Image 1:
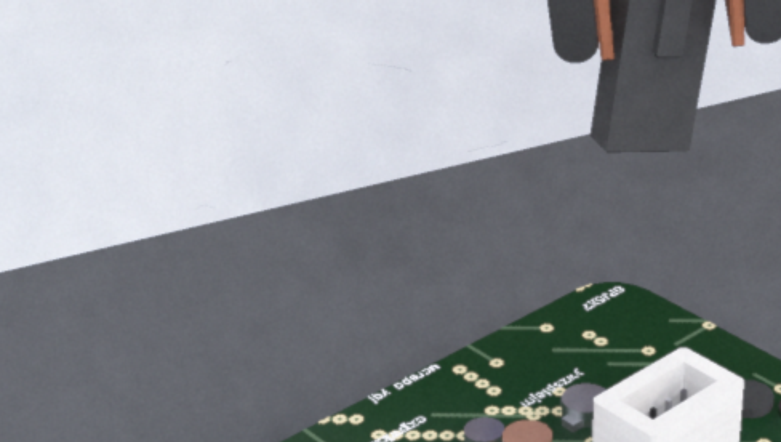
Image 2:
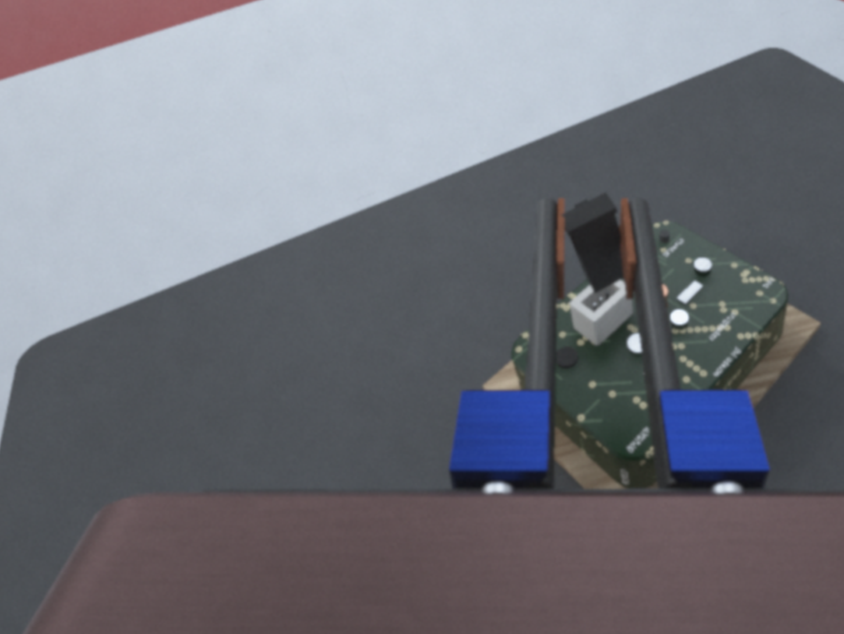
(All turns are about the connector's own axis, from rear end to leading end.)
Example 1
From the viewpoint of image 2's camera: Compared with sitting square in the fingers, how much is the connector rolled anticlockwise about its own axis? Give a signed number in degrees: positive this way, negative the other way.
23
